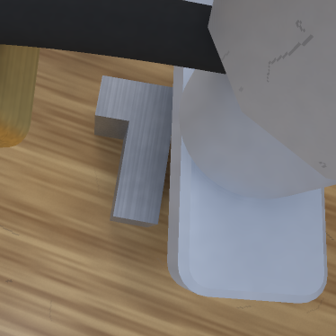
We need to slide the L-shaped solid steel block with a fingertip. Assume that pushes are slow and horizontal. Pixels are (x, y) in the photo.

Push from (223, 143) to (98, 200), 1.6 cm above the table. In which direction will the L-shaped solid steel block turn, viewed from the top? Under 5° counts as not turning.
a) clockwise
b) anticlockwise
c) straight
a
